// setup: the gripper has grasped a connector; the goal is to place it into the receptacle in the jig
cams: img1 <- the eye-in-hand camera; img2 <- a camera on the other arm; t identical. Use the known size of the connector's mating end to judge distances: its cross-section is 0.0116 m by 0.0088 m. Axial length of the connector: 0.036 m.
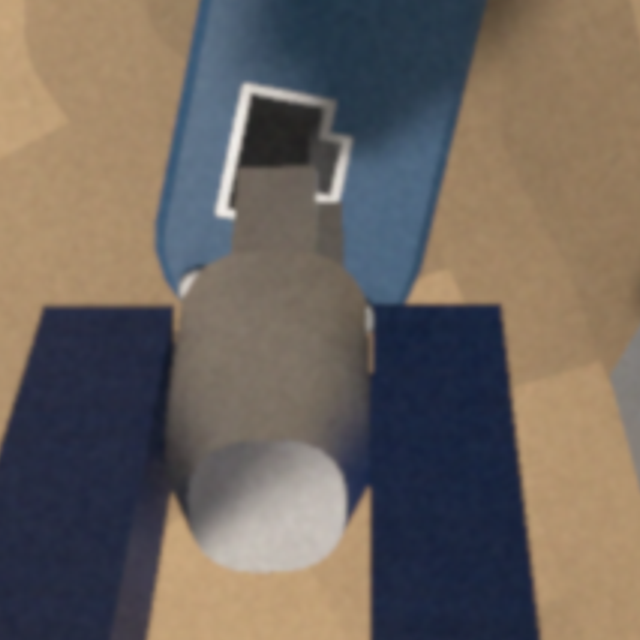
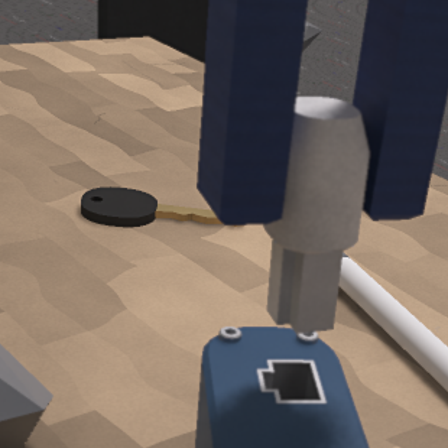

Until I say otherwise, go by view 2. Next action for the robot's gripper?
Roll the connector 12.3° clockwise, as seen from its rear end. Move the connector 1.2 mm to the far side. Then push it straight in.
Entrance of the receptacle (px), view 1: [275, 158]
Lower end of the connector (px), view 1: [278, 227]
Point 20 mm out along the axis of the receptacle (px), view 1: [263, 273]
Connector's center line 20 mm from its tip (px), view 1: [272, 366]
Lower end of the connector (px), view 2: [302, 315]
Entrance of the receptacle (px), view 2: [295, 380]
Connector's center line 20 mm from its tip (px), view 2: [313, 205]
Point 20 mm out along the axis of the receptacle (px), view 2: [309, 281]
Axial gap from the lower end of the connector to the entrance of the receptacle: 14.1 mm
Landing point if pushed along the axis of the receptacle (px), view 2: [292, 384]
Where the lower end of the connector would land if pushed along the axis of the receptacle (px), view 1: [286, 149]
